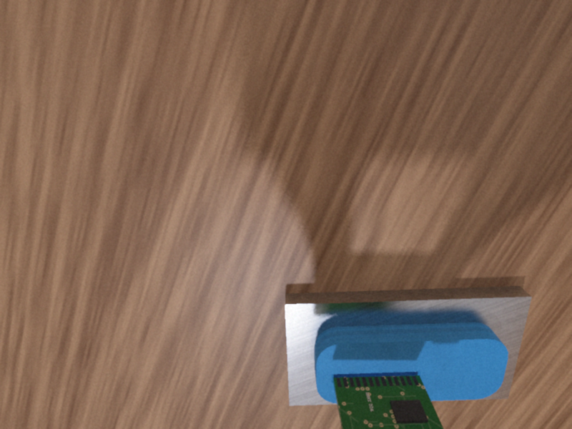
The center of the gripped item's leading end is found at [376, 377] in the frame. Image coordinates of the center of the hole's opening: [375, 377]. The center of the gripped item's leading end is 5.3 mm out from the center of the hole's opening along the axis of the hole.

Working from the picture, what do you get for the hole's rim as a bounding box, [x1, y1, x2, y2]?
[333, 372, 418, 381]
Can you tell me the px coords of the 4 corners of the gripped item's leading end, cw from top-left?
[333, 377], [419, 374], [418, 378], [332, 380]
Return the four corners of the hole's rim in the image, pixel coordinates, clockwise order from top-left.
[333, 375], [418, 372], [417, 378], [333, 381]
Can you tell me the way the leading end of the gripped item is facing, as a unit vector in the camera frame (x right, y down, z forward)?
[-0.03, -0.40, 0.92]
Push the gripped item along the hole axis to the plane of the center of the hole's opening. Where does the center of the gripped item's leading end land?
[372, 365]
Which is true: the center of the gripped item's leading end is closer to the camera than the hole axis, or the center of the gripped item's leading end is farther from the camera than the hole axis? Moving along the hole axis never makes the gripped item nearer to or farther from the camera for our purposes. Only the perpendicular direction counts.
closer
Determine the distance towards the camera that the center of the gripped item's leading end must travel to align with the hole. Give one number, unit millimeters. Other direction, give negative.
-5.2
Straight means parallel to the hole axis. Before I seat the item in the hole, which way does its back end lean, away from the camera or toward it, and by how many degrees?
Away from the camera, by 3 degrees.
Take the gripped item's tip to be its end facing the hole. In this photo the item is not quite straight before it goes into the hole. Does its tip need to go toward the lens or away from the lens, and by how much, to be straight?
Away from the lens, 3°
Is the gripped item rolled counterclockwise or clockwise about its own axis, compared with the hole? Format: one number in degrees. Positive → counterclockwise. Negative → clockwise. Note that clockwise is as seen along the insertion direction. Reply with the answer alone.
-2
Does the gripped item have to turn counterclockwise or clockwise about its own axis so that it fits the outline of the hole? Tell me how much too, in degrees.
counterclockwise, 2°
